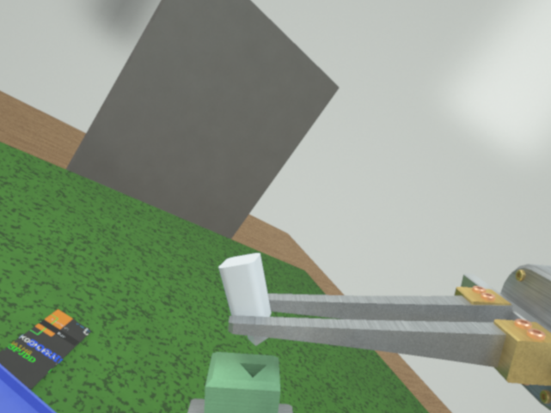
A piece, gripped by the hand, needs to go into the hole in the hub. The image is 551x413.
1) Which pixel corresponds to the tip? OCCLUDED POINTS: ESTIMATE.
[258, 340]
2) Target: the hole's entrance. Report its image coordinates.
[253, 368]
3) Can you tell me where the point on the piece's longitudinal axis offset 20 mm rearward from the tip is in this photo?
[247, 292]
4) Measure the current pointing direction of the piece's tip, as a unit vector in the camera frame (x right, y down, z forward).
[0.20, 0.96, 0.21]
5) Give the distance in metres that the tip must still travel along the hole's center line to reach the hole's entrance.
0.0106 m
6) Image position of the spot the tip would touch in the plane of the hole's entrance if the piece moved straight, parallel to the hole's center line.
[256, 363]
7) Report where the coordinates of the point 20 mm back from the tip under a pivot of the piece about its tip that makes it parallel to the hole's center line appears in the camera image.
[262, 294]
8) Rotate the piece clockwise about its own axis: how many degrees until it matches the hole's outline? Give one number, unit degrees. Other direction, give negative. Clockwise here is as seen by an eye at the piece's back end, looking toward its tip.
-9
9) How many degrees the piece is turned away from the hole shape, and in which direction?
9° clockwise
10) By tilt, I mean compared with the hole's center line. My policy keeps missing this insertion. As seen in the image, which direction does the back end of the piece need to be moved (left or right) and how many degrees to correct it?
Right, 17 degrees
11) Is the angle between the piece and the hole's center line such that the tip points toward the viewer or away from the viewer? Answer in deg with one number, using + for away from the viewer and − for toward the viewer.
-7
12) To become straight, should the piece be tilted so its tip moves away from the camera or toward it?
It should be tilted so its tip moves away from the camera.
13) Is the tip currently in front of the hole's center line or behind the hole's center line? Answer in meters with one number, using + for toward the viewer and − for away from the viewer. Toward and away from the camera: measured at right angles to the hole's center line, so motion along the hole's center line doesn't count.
-0.0033
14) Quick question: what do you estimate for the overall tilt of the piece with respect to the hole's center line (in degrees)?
18
